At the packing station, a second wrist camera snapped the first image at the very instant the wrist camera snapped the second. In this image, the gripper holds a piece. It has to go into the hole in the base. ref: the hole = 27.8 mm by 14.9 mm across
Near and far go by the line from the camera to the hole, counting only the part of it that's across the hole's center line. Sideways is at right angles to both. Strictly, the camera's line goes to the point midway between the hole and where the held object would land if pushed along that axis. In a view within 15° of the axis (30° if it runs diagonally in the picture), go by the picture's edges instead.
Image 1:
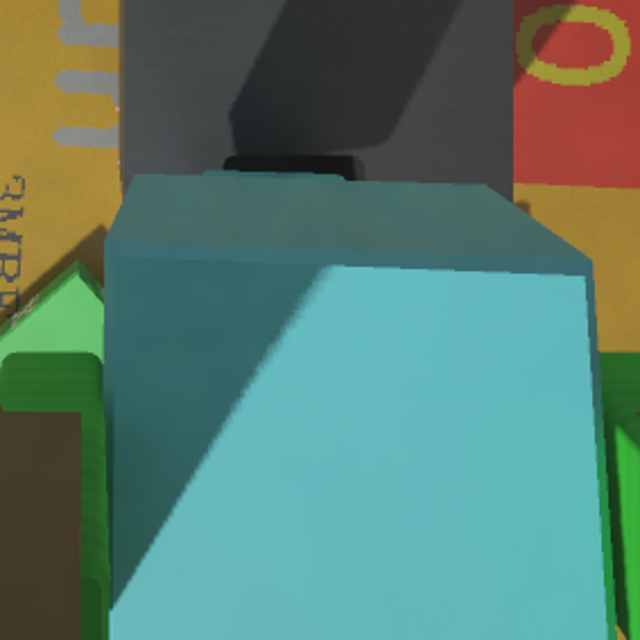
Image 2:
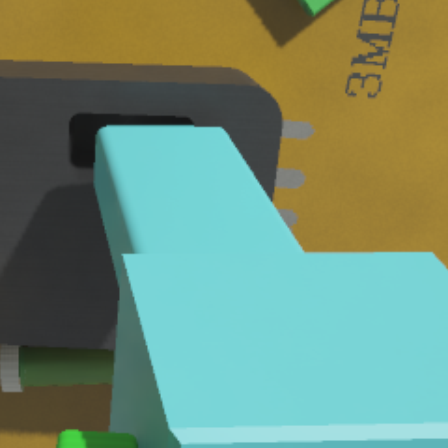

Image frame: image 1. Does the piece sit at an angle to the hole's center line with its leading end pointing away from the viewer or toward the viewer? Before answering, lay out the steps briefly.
If it were straight, the piece would be seen about 22° from end-on
It's seen about 11° from end-on
Its tail end leans 22 - 11 = 11° toward the viewer, so its leading end points away from the viewer
Answer: Away
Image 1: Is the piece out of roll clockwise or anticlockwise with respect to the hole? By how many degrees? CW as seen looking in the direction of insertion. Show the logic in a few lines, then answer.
Across its leading end, its midline runs from [203, 209] to [342, 214]
Matched to the hole, that would run from [203, 209] to [342, 214]
So it's rolled about 0°
Answer: 0°
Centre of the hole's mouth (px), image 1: [293, 193]
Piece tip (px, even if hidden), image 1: [272, 212]
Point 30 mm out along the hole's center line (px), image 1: [329, 256]
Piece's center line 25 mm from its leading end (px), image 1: [280, 243]
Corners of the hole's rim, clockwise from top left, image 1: [222, 155], [364, 155], [364, 231], [222, 231]
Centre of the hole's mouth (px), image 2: [130, 148]
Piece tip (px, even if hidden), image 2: [158, 158]
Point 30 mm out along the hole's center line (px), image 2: [133, 179]
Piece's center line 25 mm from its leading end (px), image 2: [179, 206]
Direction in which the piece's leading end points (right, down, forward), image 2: [-0.06, -0.56, 0.83]
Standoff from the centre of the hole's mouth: 9.7 mm
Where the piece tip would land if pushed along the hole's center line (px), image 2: [156, 149]
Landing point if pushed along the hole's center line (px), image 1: [263, 193]
